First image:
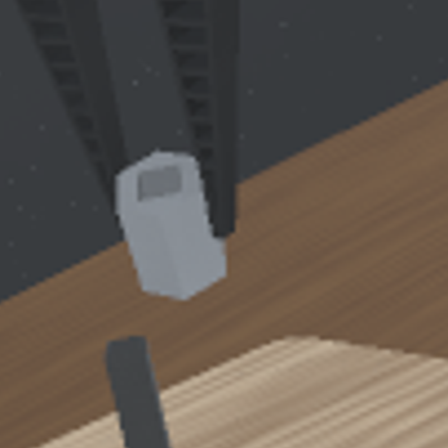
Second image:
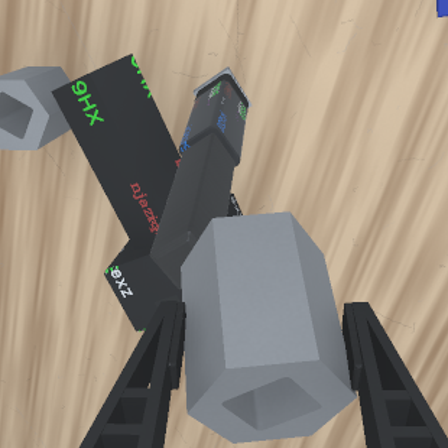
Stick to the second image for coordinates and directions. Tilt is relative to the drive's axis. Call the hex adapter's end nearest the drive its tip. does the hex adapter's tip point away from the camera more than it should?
no
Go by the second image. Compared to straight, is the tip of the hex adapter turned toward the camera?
Yes
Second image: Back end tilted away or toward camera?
away
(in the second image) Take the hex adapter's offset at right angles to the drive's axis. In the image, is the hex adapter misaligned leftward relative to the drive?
No
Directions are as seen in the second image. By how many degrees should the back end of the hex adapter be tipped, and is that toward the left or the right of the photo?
10°, toward the left.
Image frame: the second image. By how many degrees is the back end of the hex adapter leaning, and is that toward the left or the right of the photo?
10°, toward the right.
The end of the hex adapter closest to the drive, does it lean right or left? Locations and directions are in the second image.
It leans left.
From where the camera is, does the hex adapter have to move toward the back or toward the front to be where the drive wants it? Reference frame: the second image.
back
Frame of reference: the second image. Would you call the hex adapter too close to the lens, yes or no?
Yes
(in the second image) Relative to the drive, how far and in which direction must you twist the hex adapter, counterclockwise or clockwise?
Twist it 2° counterclockwise.
